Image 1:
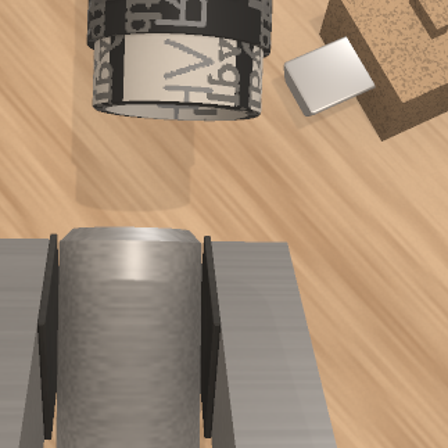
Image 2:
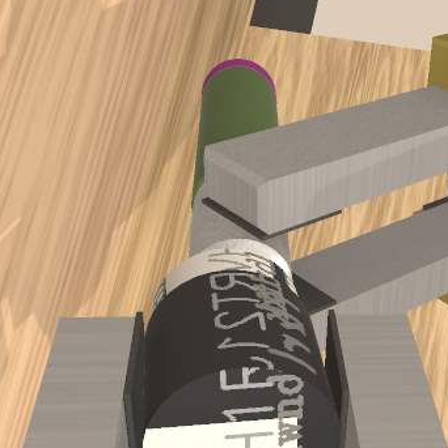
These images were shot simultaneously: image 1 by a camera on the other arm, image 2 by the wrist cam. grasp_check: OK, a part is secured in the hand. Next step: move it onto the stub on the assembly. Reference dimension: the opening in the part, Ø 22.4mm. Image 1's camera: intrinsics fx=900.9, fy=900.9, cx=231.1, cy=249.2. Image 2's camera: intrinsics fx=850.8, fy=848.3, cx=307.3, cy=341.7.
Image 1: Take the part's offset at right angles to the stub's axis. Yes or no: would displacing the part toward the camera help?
Yes
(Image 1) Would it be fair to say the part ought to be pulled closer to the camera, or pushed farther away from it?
pulled
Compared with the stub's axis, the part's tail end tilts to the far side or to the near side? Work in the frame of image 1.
Near side
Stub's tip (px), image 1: (131, 230)
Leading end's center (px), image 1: (177, 112)
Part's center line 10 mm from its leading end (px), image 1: (179, 49)
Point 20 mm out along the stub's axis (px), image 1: (133, 101)
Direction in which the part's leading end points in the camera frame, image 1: [-0.04, 1.00, 0.05]
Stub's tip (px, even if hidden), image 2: (239, 291)
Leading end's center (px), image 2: (226, 313)
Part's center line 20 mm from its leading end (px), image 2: (234, 378)
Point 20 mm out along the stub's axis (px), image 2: (239, 347)
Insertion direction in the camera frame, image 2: [-0.07, -0.57, 0.82]
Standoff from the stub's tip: 19 mm
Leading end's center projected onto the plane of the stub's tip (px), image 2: (227, 261)
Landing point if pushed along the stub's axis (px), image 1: (175, 231)
